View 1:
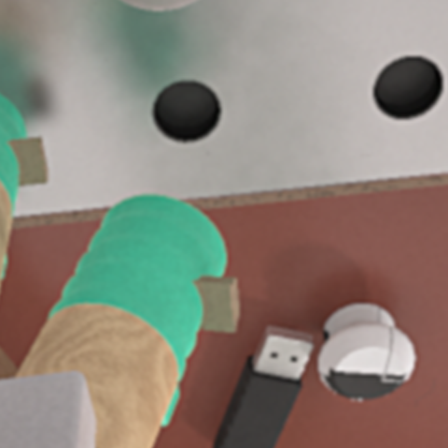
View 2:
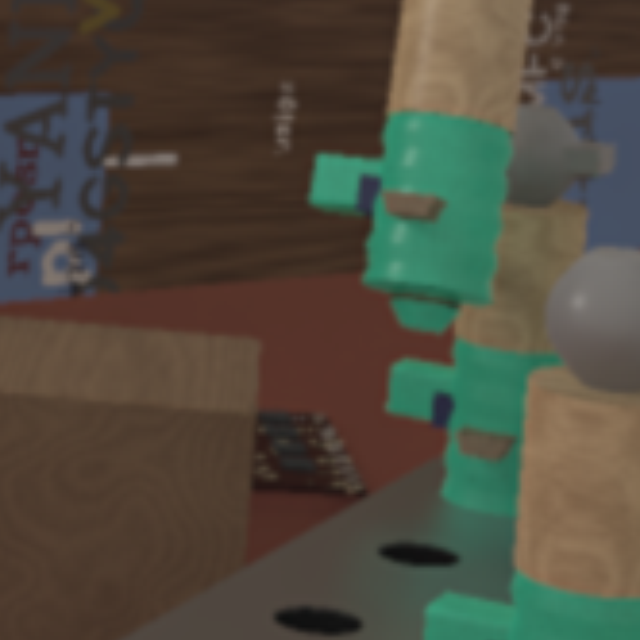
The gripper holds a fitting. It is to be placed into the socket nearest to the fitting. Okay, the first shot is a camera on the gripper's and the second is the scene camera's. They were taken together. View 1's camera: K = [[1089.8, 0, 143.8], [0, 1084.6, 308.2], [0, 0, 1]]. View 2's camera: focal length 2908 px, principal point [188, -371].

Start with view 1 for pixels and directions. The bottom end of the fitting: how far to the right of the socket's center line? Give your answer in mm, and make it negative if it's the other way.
-3.4
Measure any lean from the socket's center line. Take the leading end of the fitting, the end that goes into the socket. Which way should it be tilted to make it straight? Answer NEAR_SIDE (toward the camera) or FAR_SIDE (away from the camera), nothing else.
FAR_SIDE
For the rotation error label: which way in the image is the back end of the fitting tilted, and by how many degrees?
Left, 17°
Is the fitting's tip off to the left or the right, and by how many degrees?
The right, 17°
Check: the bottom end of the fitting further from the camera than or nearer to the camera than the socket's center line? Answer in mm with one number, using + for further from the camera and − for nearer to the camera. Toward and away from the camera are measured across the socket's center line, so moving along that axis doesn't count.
3.6
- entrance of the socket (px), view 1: [186, 112]
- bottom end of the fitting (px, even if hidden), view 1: [171, 228]
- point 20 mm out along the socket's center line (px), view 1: [190, 168]
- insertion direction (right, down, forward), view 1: [0.00, -0.60, 0.80]
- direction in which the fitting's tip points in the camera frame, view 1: [0.30, -0.63, 0.72]
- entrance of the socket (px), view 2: [418, 554]
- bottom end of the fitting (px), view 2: [422, 328]
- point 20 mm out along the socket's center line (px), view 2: [429, 416]
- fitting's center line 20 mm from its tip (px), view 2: [440, 193]
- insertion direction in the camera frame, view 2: [-0.08, 1.00, -0.03]
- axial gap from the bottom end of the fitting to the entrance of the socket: 31.6 mm
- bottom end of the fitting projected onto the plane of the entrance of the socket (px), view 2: [405, 544]
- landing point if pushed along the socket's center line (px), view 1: [168, 131]
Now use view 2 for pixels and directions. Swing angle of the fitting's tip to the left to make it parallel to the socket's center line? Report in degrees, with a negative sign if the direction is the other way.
-3
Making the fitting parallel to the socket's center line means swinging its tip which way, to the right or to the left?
right
